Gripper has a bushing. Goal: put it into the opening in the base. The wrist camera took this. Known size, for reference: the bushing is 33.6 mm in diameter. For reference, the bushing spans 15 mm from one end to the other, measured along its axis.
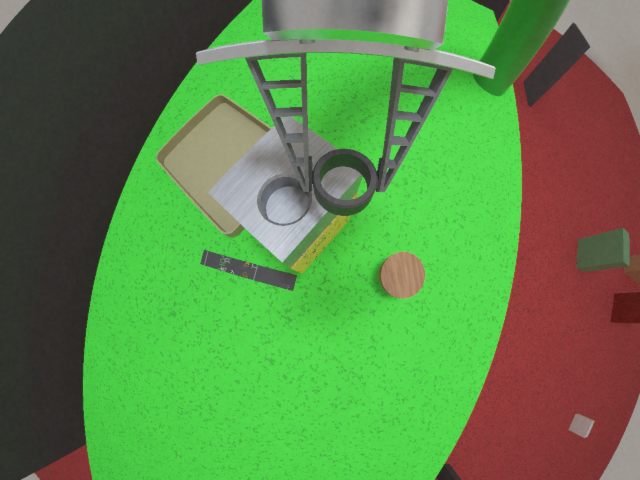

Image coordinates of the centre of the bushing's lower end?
(343, 187)
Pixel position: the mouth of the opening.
(284, 198)
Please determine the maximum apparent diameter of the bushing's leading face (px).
60 px
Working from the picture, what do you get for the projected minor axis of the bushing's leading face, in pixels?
55 px
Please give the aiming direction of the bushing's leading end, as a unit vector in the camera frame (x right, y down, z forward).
[0.03, 0.19, 0.98]
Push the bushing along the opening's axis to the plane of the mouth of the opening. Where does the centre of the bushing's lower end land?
(340, 203)
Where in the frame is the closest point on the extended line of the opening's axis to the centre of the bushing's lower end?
(276, 181)
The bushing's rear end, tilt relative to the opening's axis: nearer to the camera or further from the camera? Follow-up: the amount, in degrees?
Further, 1 degree
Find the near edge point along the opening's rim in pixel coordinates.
(286, 222)
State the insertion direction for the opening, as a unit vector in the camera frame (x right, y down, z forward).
[0.01, 0.17, 0.99]
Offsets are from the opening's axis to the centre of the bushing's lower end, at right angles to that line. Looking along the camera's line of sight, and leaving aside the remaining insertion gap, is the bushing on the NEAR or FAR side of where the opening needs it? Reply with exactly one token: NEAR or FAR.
NEAR
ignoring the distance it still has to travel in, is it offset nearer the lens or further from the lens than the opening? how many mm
nearer the lens, 8.9 mm
